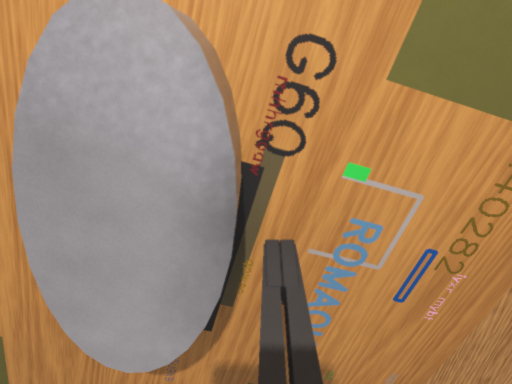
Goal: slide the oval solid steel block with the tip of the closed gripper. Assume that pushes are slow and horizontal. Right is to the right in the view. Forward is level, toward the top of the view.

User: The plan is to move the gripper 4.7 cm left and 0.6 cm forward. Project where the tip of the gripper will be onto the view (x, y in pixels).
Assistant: (170, 237)

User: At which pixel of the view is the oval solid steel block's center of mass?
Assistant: (142, 219)

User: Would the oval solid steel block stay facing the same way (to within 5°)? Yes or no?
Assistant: Yes
